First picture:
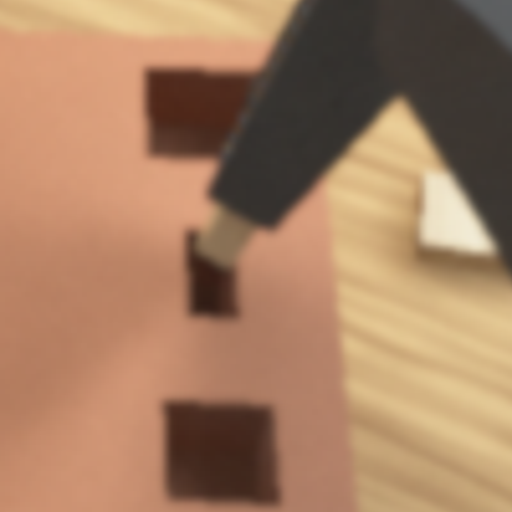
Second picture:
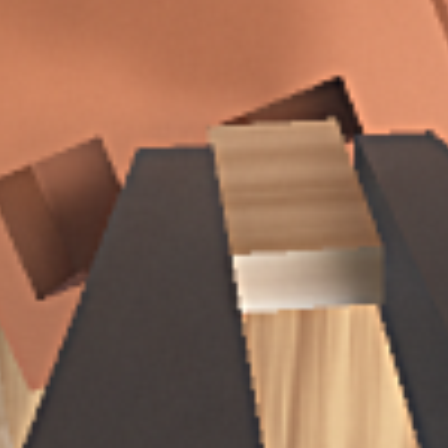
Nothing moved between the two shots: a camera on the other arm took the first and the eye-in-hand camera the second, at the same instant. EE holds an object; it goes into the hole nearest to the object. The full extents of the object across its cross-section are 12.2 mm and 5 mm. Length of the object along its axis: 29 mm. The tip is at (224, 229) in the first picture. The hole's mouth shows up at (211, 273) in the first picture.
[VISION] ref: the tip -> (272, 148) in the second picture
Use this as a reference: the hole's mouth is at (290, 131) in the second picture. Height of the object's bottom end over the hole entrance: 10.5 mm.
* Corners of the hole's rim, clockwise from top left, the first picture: (183, 227), (234, 229), (240, 320), (187, 317)
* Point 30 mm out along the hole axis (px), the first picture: (246, 139)
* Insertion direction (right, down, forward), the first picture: [0.02, 0.58, 0.82]
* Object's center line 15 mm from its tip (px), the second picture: (287, 210)
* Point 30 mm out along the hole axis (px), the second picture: (227, 178)
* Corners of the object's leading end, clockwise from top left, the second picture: (207, 127), (336, 119), (336, 168), (209, 176)
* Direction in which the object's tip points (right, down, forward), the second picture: [-0.04, -0.44, 0.90]
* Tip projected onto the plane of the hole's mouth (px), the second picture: (291, 133)
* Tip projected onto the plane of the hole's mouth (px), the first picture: (213, 273)
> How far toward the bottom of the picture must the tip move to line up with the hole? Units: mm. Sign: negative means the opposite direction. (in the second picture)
-0.2
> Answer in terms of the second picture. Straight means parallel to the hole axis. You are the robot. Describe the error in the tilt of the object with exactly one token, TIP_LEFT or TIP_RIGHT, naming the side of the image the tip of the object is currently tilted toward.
TIP_LEFT
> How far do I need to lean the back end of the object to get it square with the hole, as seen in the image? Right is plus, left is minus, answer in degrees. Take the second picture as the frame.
-16°
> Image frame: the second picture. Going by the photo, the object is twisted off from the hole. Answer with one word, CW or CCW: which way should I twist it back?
CCW
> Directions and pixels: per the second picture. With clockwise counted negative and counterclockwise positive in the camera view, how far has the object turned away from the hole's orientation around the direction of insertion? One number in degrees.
-22°
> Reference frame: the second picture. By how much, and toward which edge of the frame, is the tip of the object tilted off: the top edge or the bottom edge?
13° toward the top edge
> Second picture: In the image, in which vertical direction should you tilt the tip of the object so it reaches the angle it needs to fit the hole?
Down
